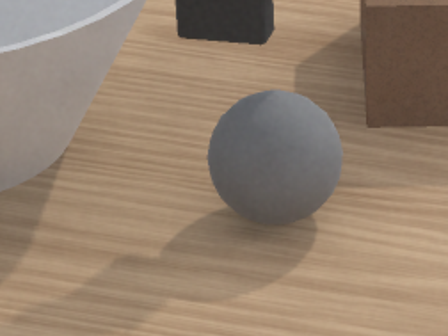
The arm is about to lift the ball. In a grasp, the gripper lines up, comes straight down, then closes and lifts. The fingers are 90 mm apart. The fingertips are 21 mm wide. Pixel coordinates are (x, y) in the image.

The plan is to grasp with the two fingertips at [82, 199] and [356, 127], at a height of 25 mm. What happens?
It's held firmly, and lifts cleanly.
